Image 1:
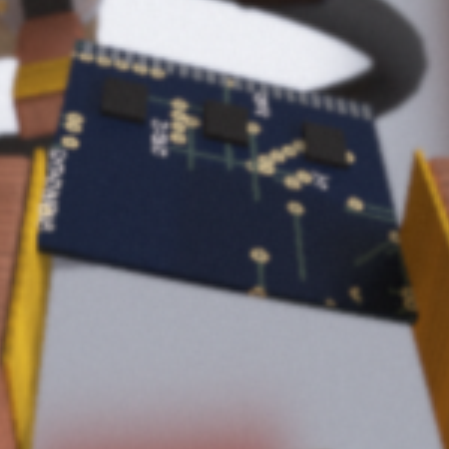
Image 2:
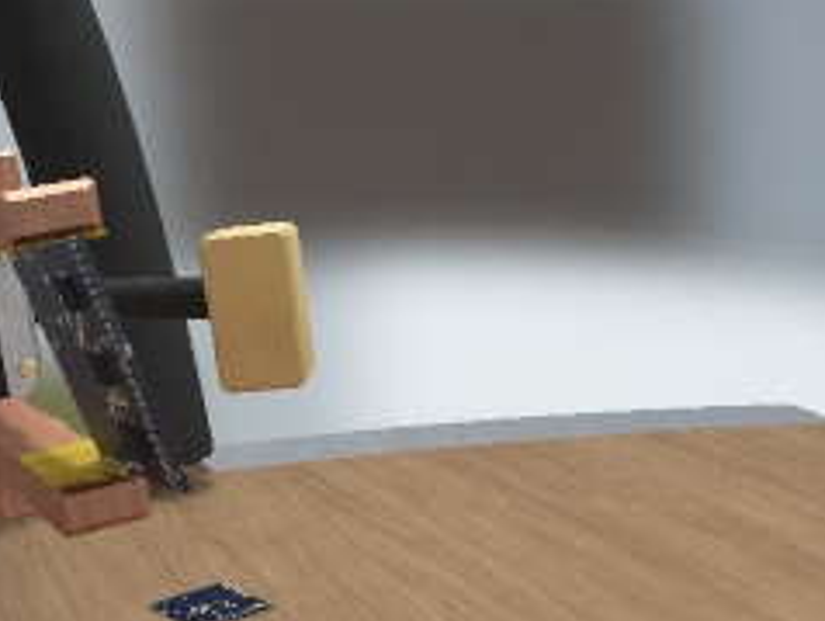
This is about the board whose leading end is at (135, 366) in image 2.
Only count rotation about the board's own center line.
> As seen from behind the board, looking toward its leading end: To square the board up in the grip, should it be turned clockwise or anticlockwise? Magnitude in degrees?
anticlockwise, 14 deg
